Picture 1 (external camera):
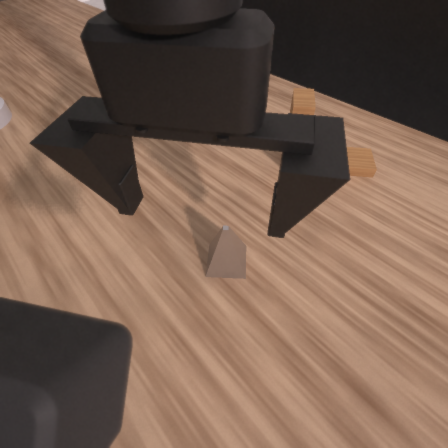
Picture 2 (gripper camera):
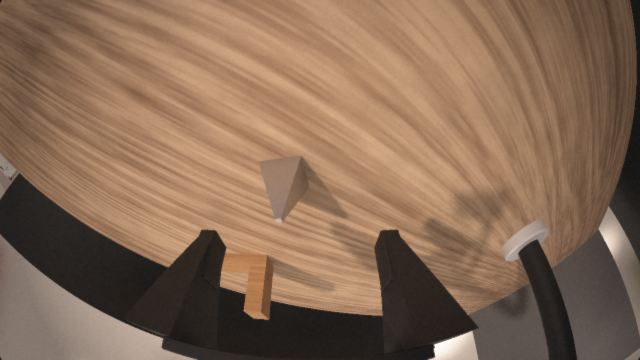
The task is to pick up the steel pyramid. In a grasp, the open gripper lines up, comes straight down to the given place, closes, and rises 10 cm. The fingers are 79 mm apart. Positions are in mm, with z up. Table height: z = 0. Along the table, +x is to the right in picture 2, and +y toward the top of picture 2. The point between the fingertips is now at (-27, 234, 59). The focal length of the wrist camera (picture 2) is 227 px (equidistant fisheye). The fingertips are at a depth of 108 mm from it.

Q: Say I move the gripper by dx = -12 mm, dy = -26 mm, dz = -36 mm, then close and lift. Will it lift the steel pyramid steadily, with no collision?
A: No
